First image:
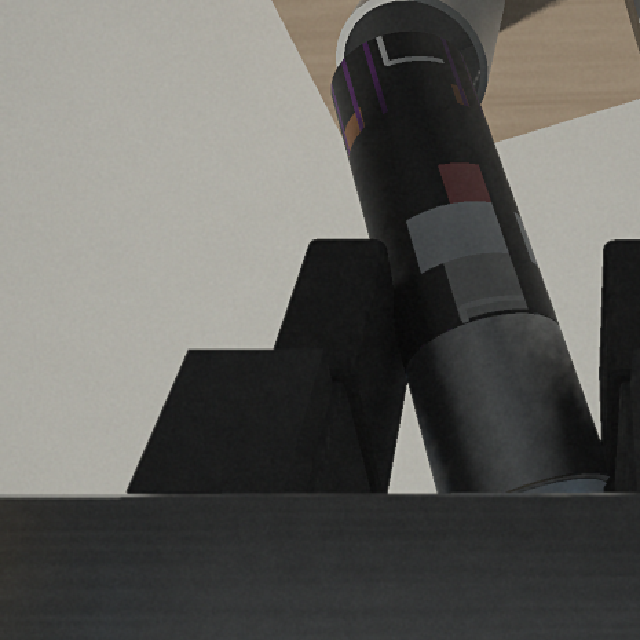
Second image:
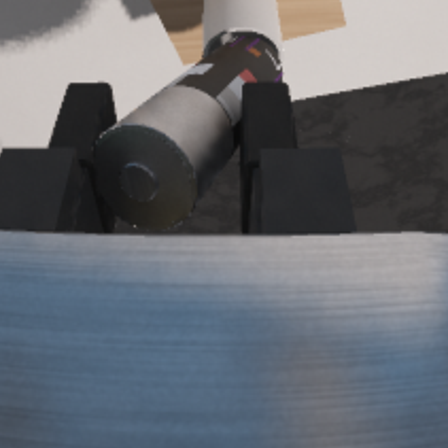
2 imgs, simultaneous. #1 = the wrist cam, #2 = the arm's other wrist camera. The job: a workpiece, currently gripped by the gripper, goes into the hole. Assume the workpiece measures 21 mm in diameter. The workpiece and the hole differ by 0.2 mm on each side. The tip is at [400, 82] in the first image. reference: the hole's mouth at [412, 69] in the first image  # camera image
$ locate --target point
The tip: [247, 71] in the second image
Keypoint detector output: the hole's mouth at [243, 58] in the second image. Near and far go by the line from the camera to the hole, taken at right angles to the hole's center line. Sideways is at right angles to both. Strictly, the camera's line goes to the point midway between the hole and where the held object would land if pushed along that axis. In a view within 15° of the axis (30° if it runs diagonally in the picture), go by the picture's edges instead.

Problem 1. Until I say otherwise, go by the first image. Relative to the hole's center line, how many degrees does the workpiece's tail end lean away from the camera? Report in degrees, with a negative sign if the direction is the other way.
16
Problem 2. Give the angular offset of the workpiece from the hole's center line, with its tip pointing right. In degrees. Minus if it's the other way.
-29
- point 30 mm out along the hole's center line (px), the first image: [378, 152]
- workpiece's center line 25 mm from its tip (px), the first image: [440, 213]
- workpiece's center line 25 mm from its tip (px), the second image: [220, 99]
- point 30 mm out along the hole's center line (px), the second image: [247, 137]
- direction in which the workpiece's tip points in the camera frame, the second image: [0.29, -0.37, 0.88]
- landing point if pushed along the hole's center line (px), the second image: [246, 58]
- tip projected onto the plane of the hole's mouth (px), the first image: [405, 69]
